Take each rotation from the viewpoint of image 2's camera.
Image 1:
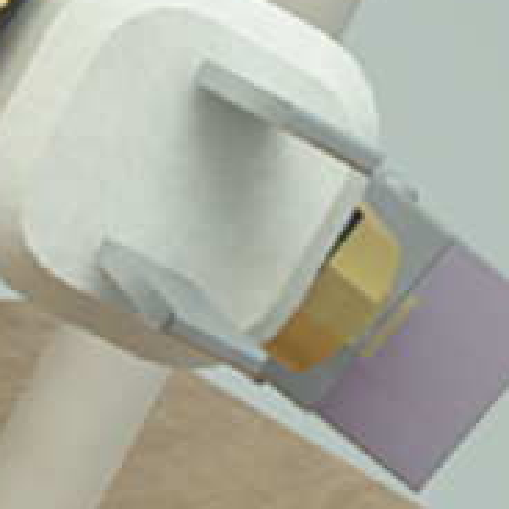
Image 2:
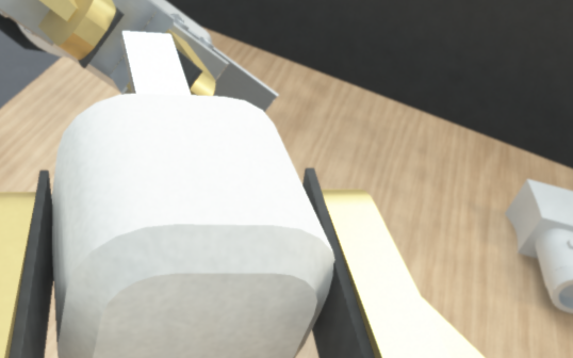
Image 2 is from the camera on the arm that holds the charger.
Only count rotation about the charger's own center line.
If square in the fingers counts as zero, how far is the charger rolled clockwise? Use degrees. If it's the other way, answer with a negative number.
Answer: 10

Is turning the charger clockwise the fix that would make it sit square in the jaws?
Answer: no
